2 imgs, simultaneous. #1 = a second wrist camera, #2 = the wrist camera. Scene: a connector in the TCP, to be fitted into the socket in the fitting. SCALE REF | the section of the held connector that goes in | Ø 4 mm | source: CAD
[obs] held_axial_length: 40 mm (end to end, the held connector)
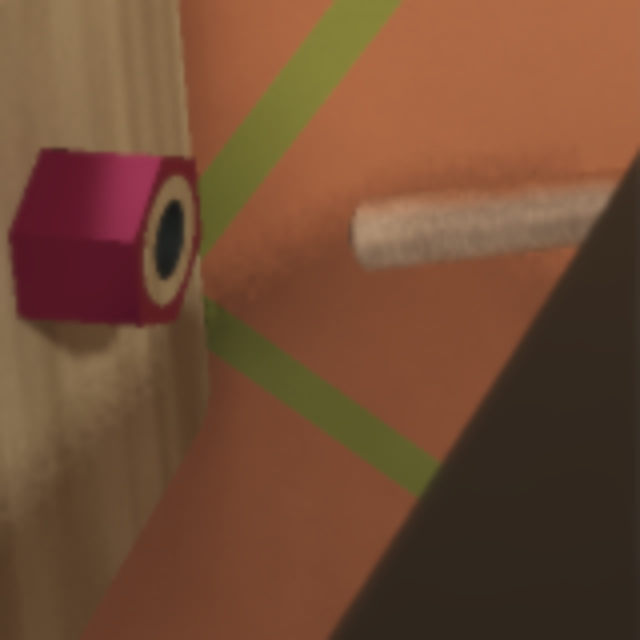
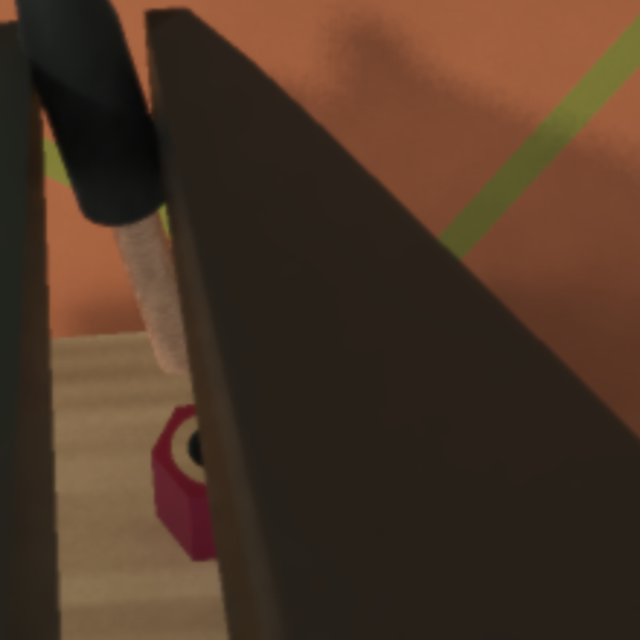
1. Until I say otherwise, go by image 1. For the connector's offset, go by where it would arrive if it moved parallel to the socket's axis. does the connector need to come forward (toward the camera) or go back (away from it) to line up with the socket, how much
back, 2.9 mm
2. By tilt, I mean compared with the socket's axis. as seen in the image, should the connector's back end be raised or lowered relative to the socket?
it should be lowered.
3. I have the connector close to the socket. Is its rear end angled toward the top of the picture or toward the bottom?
Top
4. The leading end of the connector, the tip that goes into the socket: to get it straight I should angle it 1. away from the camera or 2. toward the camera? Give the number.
2
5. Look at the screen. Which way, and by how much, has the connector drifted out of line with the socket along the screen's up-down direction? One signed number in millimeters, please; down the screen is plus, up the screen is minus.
-0.9 mm
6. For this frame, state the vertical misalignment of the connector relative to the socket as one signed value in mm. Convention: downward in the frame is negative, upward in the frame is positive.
+0.9 mm
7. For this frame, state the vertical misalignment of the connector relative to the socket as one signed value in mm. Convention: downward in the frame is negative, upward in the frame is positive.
+0.9 mm
